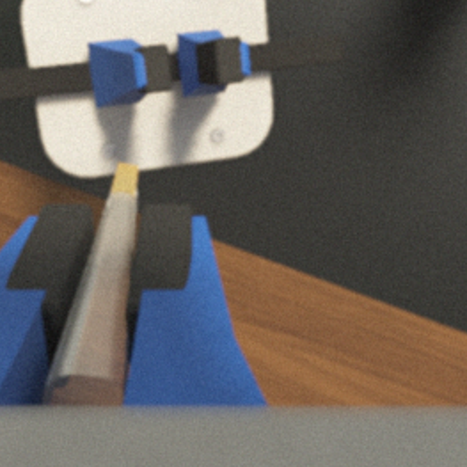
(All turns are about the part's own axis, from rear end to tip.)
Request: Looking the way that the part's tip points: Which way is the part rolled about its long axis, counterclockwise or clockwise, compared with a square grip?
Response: Clockwise
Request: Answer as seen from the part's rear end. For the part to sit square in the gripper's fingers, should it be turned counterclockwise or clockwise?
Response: Counterclockwise
